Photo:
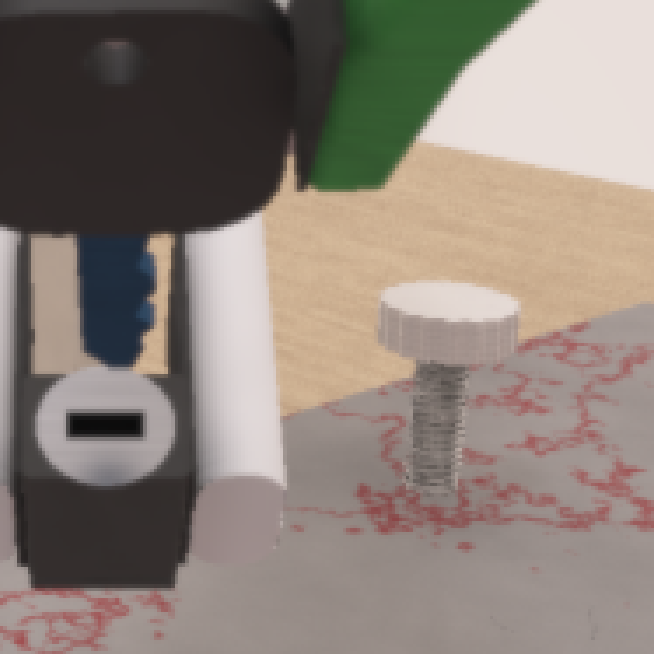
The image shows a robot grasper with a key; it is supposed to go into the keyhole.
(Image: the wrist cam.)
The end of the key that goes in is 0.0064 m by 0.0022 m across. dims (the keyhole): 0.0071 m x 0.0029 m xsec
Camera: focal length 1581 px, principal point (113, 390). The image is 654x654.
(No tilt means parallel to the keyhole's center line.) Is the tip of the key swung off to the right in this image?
Yes.
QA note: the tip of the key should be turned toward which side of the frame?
Left
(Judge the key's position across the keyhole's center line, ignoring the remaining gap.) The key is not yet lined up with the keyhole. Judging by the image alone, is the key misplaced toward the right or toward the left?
Toward the right
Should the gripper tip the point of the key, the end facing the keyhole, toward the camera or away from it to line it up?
Toward the camera
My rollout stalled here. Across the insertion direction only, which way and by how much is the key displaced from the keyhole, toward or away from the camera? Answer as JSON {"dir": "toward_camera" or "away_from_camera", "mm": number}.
{"dir": "away_from_camera", "mm": 1}
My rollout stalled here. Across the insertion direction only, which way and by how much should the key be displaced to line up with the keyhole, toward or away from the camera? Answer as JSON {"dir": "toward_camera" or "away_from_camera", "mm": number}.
{"dir": "toward_camera", "mm": 1}
